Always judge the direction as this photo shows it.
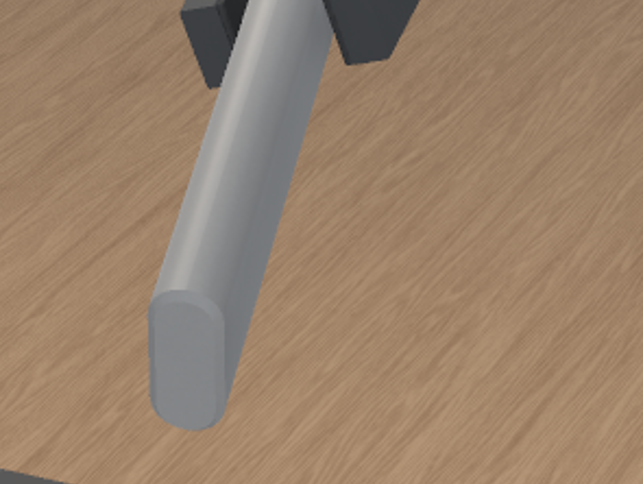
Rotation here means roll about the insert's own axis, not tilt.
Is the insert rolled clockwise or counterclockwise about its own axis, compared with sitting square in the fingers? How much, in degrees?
clockwise, 21°
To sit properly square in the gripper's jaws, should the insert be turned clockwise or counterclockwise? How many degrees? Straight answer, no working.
counterclockwise, 21°
